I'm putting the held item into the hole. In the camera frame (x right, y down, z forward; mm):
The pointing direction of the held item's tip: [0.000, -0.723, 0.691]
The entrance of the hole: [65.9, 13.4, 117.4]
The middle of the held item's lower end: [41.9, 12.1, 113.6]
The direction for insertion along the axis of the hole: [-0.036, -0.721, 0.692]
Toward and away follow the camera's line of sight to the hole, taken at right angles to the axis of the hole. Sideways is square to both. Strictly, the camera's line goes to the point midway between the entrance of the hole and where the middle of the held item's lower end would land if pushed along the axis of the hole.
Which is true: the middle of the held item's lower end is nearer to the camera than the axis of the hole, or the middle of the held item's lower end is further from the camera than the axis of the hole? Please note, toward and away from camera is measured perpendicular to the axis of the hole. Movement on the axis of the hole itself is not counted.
nearer
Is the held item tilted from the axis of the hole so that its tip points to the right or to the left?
right
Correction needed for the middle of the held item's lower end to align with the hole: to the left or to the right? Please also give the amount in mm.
18.6 mm right
